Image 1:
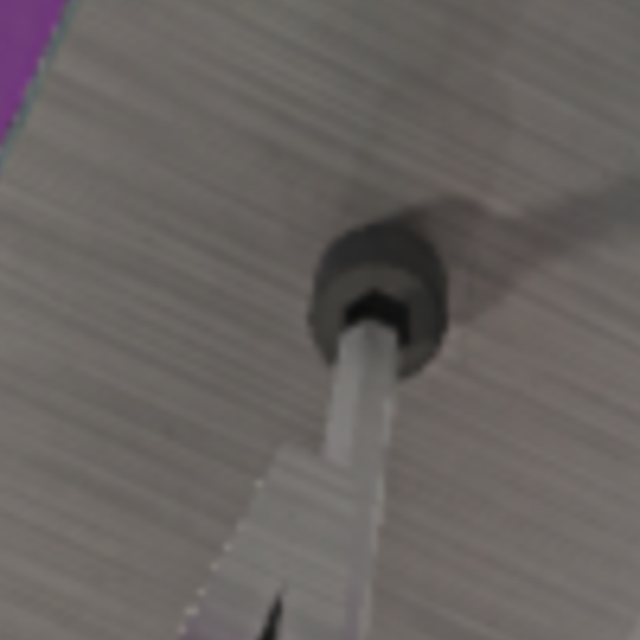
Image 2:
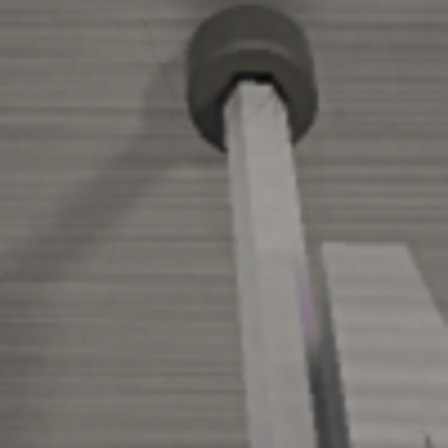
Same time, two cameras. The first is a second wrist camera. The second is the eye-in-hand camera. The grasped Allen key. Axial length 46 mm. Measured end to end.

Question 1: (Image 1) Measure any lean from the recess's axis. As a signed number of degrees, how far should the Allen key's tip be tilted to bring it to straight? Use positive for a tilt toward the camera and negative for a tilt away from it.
-2°
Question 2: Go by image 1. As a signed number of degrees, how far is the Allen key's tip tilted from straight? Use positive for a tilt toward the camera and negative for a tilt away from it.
+2°
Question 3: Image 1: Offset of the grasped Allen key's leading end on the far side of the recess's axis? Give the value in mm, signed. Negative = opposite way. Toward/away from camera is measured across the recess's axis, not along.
0.7
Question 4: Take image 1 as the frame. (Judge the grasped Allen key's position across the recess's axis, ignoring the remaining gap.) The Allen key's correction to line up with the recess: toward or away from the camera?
Toward
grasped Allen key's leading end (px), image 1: (370,345)
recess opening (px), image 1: (377,323)
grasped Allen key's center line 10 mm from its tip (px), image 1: (360,422)
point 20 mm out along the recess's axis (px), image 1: (363,469)
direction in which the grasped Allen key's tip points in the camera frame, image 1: [0.03, -0.52, 0.85]
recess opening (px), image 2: (252,102)
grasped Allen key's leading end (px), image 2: (254,106)
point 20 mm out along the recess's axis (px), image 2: (269,272)
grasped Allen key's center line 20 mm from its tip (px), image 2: (271,266)
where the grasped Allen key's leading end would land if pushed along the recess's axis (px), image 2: (253,92)
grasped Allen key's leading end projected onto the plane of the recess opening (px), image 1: (372,333)
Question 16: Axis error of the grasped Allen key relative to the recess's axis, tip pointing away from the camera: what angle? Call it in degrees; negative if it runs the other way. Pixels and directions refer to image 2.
2
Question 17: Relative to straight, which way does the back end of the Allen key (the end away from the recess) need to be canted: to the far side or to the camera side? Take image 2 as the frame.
Far side
